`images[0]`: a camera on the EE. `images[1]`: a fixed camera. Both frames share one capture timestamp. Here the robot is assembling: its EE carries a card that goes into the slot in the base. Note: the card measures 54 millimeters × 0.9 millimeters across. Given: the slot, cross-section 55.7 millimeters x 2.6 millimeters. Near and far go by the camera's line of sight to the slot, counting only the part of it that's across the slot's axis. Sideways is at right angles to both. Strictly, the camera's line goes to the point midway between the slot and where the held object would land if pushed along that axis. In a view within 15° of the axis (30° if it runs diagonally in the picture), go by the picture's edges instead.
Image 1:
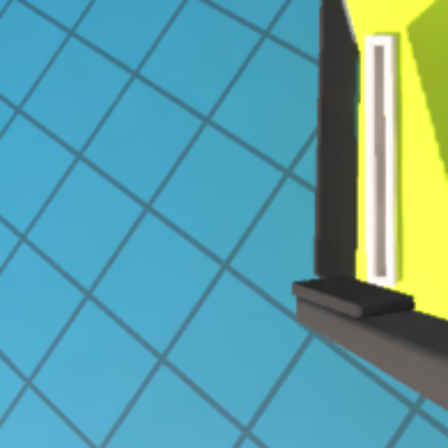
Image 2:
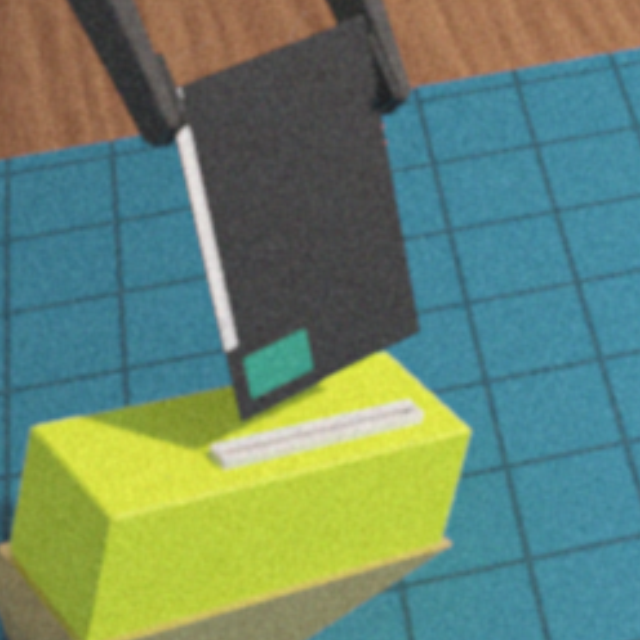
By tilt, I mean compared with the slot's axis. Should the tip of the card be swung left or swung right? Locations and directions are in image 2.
It should be swung left.
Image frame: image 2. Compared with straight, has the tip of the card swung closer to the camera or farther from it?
closer
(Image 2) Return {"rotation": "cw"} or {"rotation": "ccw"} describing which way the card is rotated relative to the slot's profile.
{"rotation": "ccw"}
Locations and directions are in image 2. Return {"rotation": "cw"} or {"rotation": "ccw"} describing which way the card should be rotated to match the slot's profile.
{"rotation": "cw"}
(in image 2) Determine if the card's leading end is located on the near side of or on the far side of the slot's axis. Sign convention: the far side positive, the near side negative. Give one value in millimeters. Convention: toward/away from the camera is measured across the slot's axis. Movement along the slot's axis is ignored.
0.0
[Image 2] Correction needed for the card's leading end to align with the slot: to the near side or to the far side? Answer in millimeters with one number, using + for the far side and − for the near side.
0.0
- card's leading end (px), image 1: (357, 169)
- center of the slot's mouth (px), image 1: (379, 161)
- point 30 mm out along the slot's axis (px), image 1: (334, 176)
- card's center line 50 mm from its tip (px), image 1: (339, 133)
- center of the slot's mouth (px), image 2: (320, 428)
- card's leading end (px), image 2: (333, 375)
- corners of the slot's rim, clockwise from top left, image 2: (221, 447), (407, 404), (413, 410), (227, 453)
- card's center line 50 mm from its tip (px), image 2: (296, 192)
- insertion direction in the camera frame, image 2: [-0.27, 0.88, 0.40]
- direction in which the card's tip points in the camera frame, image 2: [0.11, 0.91, 0.40]
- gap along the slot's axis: 15.6 mm
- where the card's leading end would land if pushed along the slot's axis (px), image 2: (320, 428)
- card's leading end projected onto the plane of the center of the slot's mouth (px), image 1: (379, 161)
